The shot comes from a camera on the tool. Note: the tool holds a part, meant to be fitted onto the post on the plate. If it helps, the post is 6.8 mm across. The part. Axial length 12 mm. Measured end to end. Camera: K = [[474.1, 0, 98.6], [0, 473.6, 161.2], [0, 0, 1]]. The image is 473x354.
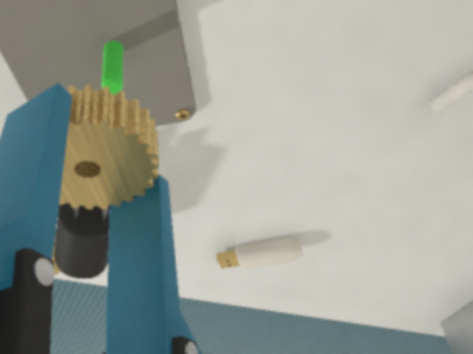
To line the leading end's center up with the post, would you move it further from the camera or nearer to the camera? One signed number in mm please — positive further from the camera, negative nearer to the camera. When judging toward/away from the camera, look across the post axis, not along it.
4
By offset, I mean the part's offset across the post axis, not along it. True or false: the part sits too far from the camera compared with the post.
False
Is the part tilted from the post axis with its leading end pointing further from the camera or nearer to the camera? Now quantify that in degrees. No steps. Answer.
0°
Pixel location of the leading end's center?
[90, 135]
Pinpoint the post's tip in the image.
[111, 88]
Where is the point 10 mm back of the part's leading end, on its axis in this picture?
[88, 162]
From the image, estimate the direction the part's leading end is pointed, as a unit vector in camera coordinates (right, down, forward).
[0.04, -0.77, 0.64]
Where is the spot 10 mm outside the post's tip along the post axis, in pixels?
[111, 109]
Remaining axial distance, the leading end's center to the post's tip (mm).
25 mm
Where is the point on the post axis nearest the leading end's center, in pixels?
[109, 147]
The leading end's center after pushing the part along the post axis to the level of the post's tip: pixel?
[94, 76]
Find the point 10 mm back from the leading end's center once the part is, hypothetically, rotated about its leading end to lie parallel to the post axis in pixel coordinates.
[88, 162]
